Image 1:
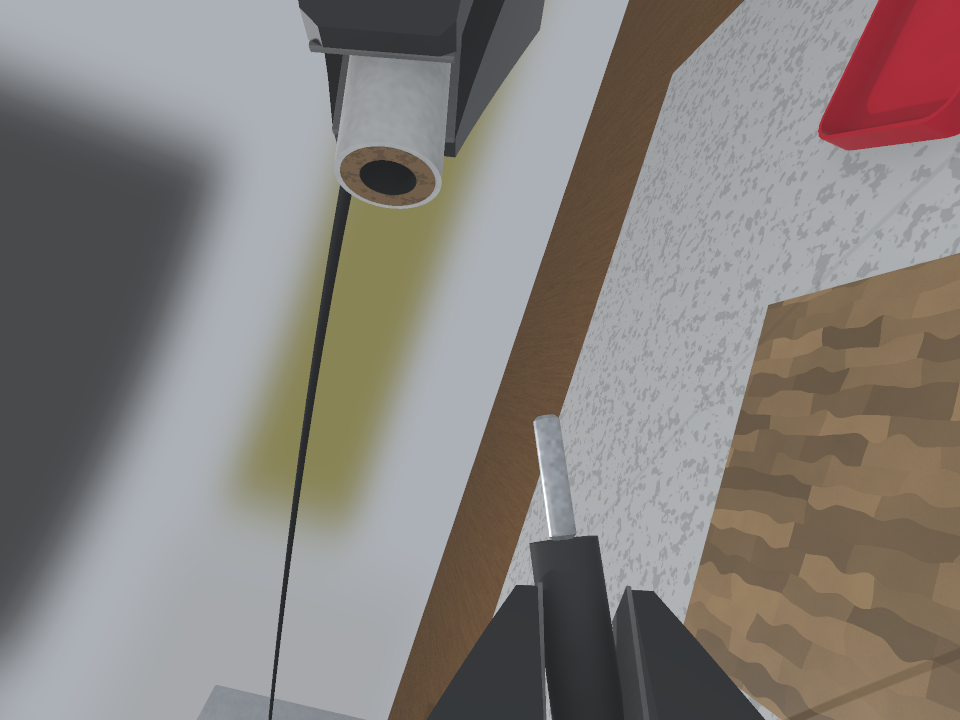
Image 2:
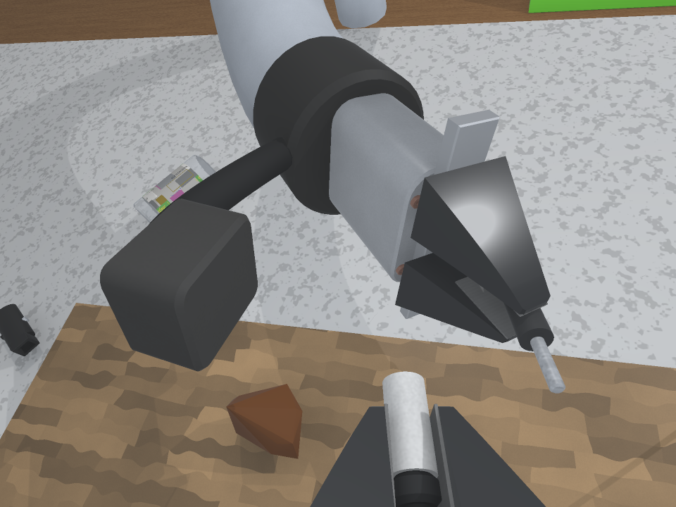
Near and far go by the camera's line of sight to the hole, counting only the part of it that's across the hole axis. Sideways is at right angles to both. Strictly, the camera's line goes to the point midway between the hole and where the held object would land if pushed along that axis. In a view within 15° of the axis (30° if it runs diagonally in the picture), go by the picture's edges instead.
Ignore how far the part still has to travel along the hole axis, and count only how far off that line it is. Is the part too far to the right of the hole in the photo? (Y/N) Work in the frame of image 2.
Y
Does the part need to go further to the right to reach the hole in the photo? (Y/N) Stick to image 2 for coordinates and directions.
N
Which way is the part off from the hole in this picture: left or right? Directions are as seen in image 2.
right
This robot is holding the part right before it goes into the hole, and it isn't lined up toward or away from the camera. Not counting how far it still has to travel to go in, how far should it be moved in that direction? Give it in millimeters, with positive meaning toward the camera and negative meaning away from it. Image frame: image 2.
+34 mm
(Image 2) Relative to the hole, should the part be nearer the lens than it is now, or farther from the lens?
Nearer
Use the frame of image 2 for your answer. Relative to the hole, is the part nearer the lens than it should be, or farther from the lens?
Farther
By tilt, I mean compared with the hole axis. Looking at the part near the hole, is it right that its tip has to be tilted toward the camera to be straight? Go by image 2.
No
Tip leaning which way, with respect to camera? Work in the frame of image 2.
Toward the camera.
